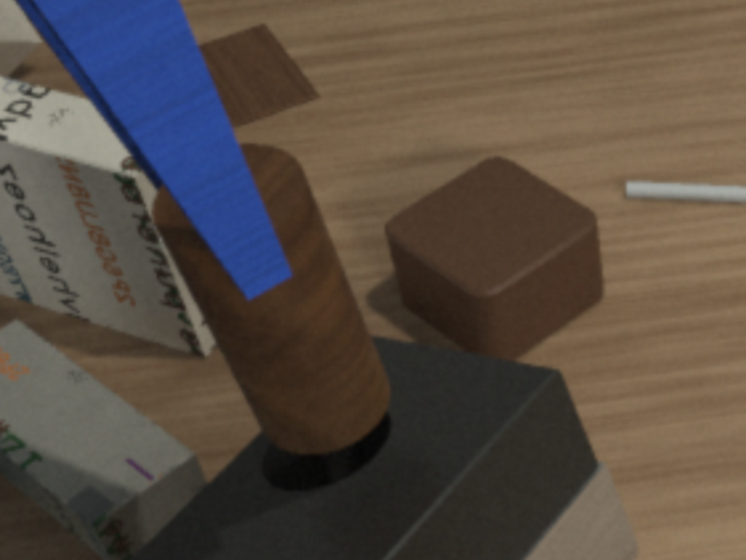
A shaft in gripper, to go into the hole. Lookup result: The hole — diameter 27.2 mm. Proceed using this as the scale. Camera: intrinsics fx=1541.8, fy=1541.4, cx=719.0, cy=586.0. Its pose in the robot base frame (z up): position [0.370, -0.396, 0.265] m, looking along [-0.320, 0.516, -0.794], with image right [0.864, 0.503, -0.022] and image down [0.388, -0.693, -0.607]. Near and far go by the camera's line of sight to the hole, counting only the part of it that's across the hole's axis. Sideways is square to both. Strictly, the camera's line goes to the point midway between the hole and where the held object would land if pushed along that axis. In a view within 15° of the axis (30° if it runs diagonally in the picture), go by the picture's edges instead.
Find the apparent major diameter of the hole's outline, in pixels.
139 px
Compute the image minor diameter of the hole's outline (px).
75 px
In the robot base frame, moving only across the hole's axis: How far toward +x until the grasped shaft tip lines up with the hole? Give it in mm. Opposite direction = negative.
-5.3
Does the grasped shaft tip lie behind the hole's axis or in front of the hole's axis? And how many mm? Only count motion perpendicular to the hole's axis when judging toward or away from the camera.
In front, 4.2 mm
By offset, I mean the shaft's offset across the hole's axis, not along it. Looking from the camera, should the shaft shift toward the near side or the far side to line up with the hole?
Far side
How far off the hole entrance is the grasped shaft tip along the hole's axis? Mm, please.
11.2 mm
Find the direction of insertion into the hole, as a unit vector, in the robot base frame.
[0.26, 0.00, -0.96]
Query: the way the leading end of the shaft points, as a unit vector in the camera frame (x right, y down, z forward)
[0.09, 0.56, 0.82]
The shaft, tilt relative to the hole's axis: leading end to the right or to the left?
Left
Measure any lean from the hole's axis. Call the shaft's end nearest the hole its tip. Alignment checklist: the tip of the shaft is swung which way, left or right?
left
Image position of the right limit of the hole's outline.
(388, 412)
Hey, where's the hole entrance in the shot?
(326, 444)
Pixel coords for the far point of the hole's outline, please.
(308, 412)
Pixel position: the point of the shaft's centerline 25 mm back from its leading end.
(281, 309)
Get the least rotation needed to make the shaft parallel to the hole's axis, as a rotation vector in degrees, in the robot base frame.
[-5, -13, -1]
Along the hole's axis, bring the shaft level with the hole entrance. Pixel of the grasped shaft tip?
(348, 446)
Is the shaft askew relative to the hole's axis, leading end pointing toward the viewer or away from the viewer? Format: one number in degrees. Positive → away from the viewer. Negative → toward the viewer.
14
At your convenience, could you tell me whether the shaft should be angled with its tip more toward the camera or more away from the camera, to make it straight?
Toward
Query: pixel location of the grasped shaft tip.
(324, 402)
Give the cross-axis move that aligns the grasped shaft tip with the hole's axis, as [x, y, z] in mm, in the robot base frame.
[-5.3, -0.8, -1.4]
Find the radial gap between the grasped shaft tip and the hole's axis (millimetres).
5.6 mm
